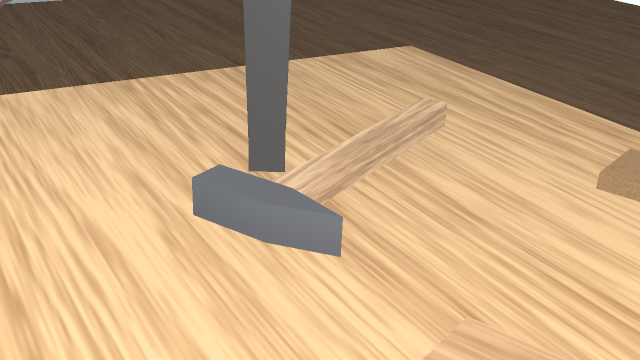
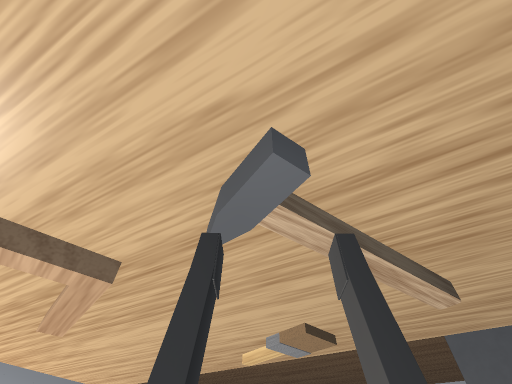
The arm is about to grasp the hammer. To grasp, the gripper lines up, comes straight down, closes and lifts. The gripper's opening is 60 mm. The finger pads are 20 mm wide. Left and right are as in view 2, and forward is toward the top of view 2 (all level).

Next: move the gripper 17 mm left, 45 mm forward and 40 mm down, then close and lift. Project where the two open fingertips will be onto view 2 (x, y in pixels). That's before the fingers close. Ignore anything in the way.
(191, 134) and (301, 134)

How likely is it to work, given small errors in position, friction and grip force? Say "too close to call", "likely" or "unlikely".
unlikely

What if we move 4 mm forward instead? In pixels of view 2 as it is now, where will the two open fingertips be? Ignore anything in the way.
(221, 240) and (332, 240)

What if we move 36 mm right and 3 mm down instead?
(287, 239) and (394, 240)

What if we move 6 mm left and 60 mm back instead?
(221, 295) and (306, 296)

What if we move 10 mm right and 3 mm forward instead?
(240, 240) and (351, 241)
